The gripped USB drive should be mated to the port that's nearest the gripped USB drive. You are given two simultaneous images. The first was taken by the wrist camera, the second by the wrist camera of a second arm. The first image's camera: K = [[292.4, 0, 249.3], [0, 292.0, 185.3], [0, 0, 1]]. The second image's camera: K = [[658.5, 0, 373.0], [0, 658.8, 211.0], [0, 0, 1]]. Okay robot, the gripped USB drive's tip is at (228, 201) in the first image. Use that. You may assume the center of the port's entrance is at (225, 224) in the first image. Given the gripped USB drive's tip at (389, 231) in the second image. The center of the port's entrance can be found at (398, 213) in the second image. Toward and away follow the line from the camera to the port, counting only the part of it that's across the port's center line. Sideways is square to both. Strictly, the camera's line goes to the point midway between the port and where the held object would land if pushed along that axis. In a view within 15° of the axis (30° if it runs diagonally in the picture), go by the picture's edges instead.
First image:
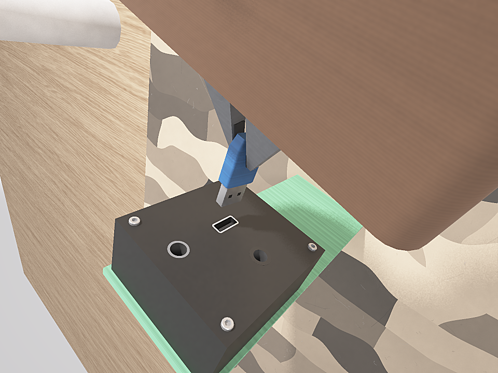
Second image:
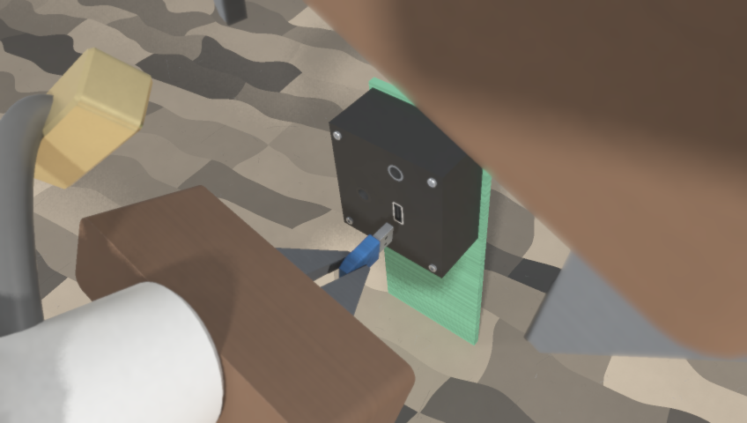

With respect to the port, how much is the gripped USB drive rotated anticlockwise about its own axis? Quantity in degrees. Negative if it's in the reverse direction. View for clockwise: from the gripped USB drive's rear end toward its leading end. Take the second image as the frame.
-8

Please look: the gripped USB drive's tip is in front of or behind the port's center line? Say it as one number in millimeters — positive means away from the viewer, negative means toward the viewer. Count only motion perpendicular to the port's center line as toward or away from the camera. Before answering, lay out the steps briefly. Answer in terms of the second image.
The second image: leading end at (389, 231), port at (398, 213)
The first image: leading end at (228, 201), port at (225, 224)
Let g be the gap along the axis, d the offset away from the second image's camera, and s the offset downward in the second image
s ≈ 3.5 mm
In the second image it looks 9.4 mm out along the axis: 0.86 g + 0.52 d = 9.4
In the first image it looks -2.5 mm across the axis (right is positive): 0.88 d - 0.48 s = -2.5
Solving: g = 11.5 mm, d = -0.9 mm
Answer: -0.9

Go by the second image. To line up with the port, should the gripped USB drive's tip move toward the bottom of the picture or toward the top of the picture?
up

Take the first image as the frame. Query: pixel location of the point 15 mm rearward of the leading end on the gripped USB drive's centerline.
(237, 176)

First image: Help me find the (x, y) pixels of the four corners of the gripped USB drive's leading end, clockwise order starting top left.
(215, 201), (235, 195), (240, 201), (221, 207)

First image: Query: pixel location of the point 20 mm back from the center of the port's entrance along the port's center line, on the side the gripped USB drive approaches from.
(237, 192)

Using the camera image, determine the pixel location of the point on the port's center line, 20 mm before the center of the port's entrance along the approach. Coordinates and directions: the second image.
(373, 237)

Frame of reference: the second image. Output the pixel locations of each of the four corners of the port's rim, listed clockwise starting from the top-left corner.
(393, 203), (401, 207), (402, 223), (394, 219)

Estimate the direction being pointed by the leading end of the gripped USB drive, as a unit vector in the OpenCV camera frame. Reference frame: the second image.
[0.63, -0.60, 0.50]

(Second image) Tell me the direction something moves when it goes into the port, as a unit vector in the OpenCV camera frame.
[0.63, -0.60, 0.50]

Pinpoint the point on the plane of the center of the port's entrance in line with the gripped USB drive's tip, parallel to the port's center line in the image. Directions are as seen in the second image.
(403, 217)

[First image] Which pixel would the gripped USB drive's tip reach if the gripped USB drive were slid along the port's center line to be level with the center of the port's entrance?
(222, 218)

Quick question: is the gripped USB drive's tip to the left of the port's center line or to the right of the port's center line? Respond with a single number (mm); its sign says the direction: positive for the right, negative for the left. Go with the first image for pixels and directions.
-2.5

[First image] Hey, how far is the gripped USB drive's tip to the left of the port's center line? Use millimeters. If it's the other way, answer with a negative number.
+2.5
